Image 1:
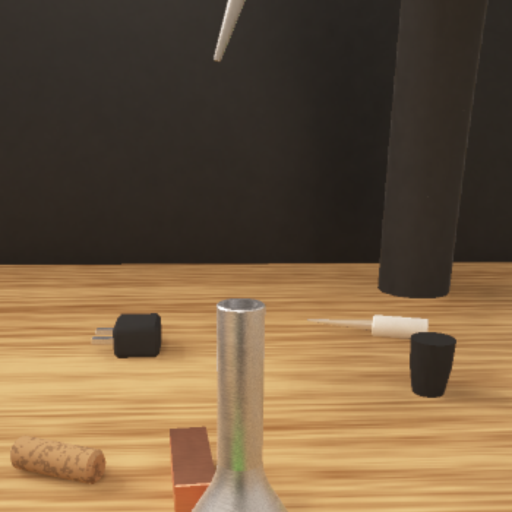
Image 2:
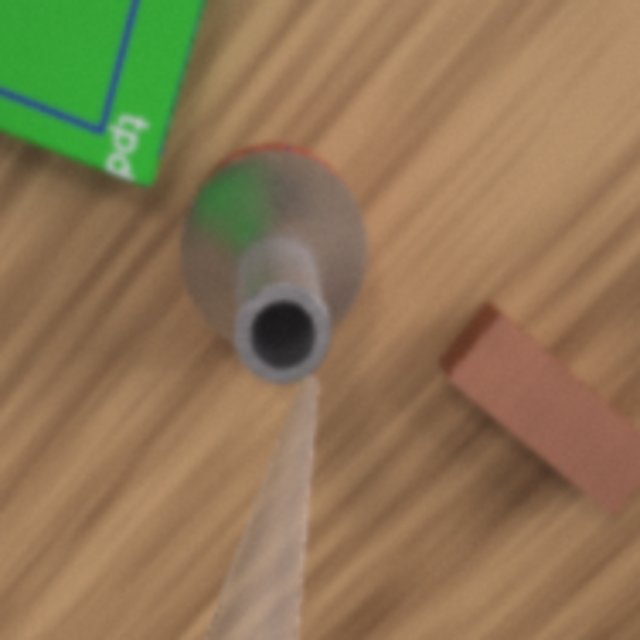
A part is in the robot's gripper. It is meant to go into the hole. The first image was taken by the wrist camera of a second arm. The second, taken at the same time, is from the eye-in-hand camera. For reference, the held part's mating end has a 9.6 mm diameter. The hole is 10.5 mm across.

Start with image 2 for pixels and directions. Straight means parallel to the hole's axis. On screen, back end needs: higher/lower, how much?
Higher, 18°
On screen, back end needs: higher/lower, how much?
Higher, 18°
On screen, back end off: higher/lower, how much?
Lower, 18°
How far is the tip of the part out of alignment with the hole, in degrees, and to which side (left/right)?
9 degrees, right
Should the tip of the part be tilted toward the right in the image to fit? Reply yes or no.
no
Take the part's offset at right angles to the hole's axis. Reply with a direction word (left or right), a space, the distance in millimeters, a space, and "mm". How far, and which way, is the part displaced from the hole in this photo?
right 1.1 mm
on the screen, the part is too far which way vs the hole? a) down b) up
b
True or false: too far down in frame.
False
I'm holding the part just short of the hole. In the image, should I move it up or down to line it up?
down
